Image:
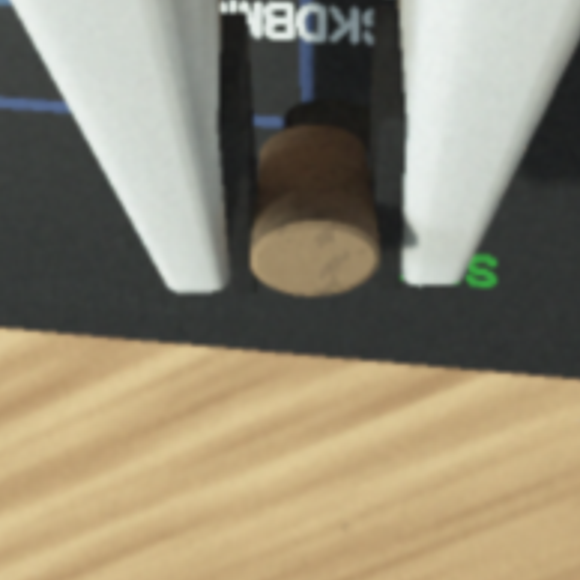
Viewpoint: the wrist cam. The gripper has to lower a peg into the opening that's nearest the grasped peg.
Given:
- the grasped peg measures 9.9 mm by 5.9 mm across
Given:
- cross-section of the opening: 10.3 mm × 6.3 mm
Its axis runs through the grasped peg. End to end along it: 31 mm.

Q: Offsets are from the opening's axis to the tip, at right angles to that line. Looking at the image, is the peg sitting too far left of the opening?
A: Yes
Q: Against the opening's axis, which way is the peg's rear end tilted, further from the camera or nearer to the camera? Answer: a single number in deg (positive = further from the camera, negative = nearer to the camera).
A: -15.7
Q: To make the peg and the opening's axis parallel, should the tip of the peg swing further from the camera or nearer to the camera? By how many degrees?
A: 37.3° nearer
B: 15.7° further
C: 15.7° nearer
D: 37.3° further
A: C
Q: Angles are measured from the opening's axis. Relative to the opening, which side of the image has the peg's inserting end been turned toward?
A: Left
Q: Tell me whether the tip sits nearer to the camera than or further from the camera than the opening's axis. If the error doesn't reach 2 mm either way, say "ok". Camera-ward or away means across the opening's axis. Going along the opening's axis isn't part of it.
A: ok
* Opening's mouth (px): (334, 127)
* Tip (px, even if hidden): (313, 154)
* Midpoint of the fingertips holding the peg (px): (315, 235)
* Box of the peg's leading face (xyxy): [265, 128, 360, 180]
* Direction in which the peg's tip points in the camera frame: [-0.04, -0.15, 0.99]
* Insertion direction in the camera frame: [0.14, -0.37, 0.92]
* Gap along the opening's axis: 6.3 mm
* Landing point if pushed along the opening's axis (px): (324, 123)
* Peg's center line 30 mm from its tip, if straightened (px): (246, 337)
